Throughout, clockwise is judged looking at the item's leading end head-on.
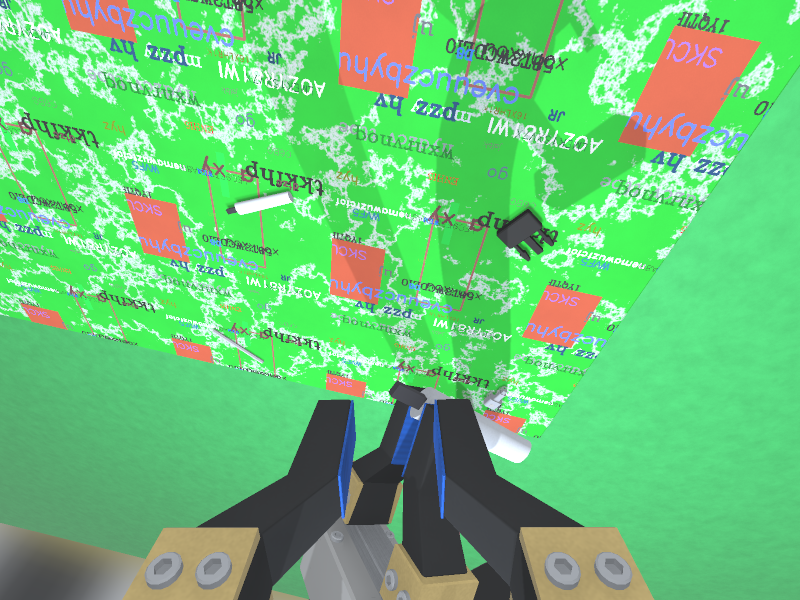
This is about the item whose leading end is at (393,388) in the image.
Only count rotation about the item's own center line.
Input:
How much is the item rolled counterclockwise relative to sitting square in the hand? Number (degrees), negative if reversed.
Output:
-12

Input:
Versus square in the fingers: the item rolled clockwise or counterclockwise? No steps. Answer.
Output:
Clockwise
